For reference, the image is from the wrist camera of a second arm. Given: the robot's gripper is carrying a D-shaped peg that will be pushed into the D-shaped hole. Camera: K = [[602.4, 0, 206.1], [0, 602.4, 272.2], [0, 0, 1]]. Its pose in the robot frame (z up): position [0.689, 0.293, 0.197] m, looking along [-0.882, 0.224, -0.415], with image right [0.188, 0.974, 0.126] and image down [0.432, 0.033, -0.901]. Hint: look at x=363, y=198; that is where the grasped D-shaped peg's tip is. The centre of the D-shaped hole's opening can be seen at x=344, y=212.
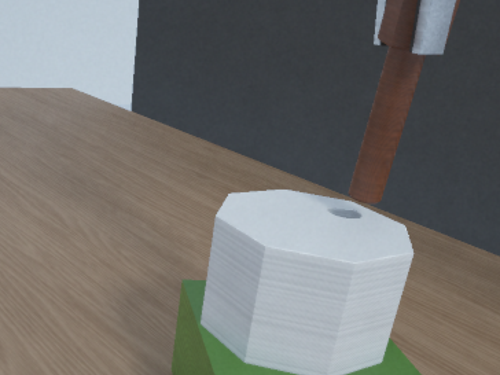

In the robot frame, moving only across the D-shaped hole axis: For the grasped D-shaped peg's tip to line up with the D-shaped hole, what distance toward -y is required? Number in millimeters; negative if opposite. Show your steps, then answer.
Move to the right ≈ -7.2 mm, along [0.46, 0.89, 0.00]
Move away from the viewer ≈ 1.4 mm, along [-0.89, 0.46, 0.00]
y: -7.2 × 0.89 + 1.4 × 0.46 = -5.8 mm
Final answer: 5.8
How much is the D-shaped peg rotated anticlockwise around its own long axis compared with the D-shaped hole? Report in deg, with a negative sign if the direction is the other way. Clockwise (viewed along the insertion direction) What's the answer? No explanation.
-10
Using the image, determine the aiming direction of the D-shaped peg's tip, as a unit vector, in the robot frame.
[-0.09, 0.00, -1.00]
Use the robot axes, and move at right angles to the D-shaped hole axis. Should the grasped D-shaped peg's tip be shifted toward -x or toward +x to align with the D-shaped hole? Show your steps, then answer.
Move to the right ≈ -7.2 mm, along [0.46, 0.89, 0.00]
Move away from the viewer ≈ 1.4 mm, along [-0.89, 0.46, 0.00]
x: -7.2 × 0.46 + 1.4 × -0.89 = -4.6 mm
Final answer: -x
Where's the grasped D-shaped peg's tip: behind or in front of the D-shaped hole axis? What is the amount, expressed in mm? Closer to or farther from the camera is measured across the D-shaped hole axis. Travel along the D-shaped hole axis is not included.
Unclear from this view: probably between 6.0 mm in front and 4.0 mm behind. A closer look or another angle would help.
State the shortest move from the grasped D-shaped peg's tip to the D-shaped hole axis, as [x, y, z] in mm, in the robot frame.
[-4.5, -5.7, 0.0]
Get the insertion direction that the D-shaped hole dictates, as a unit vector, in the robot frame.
[0.00, 0.00, -1.00]
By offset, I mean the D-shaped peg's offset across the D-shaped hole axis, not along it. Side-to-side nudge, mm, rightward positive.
-7.2 mm
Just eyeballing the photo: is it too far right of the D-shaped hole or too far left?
It's too far right.
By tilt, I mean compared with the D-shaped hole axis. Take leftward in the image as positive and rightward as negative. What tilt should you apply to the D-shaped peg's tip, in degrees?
-2°
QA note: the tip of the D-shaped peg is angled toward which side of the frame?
Left
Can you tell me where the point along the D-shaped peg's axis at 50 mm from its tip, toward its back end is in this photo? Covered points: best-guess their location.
x=395, y=90
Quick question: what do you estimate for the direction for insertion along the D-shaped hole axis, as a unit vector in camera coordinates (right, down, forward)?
[-0.13, 0.90, 0.41]
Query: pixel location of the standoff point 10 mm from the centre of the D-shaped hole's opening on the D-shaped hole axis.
x=349, y=192
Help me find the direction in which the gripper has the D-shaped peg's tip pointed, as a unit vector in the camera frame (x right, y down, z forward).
[-0.14, 0.86, 0.49]
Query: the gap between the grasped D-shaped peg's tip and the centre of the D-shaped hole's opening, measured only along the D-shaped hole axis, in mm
9.0 mm
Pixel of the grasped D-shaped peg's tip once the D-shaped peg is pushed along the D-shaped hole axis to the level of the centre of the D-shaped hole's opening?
x=359, y=216
